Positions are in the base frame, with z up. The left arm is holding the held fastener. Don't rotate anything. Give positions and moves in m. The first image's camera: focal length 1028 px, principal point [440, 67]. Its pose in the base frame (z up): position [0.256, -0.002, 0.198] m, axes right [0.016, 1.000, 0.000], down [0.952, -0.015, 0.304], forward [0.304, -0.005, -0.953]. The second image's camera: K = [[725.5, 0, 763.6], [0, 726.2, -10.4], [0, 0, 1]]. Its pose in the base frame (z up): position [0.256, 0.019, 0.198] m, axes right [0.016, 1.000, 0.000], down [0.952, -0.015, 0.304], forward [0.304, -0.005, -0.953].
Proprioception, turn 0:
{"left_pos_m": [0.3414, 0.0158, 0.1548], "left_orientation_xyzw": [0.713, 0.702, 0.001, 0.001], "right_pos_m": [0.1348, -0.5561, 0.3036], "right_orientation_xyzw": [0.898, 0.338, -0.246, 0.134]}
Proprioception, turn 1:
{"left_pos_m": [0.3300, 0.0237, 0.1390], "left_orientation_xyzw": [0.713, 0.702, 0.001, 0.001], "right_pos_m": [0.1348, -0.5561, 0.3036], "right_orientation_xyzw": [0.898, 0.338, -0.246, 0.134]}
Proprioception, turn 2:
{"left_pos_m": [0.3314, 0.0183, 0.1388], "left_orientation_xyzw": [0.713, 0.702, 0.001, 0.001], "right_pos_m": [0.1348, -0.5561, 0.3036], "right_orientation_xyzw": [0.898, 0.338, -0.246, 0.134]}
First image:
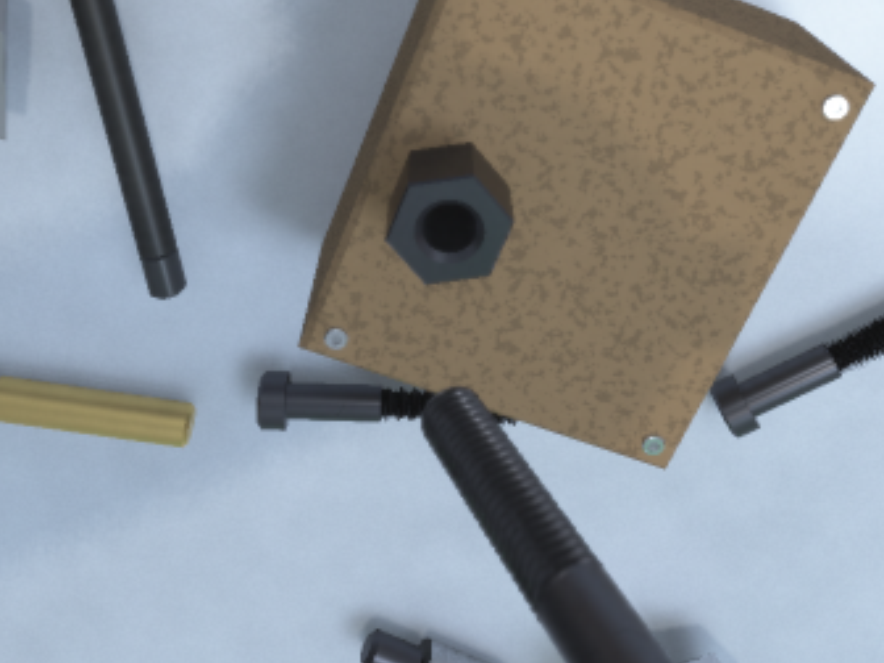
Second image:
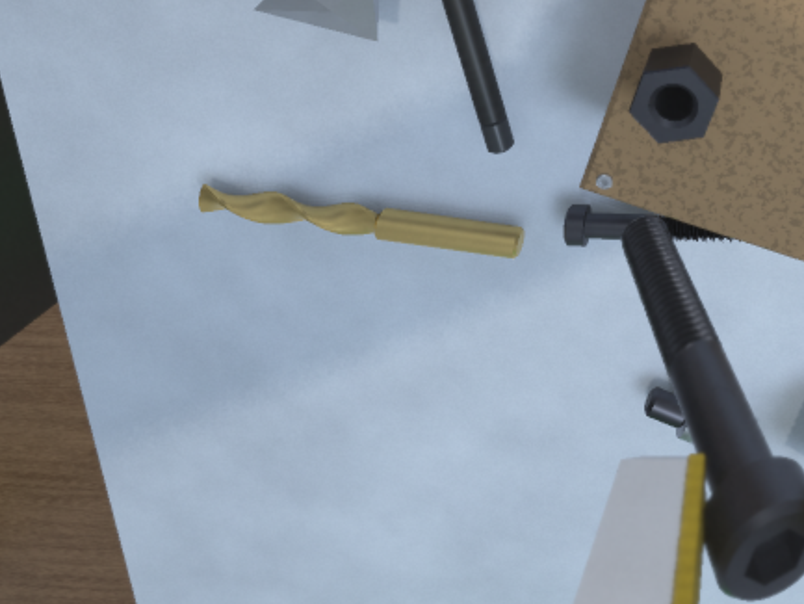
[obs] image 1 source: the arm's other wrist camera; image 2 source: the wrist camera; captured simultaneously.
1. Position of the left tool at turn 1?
[0.3300, 0.0237, 0.1390]
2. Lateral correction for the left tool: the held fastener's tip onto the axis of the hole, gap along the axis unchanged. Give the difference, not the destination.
[-0.0033, 0.0003, 0.0000]
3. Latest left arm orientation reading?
[0.713, 0.702, 0.001, 0.001]
